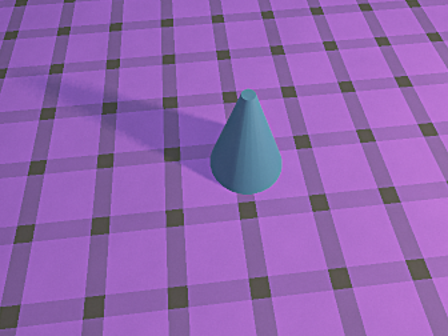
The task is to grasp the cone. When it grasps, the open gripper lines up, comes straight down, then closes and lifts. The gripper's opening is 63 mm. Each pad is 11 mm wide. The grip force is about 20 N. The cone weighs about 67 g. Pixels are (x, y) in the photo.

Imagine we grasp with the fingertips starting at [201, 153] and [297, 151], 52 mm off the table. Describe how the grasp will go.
The fingers miss it, and close on air.
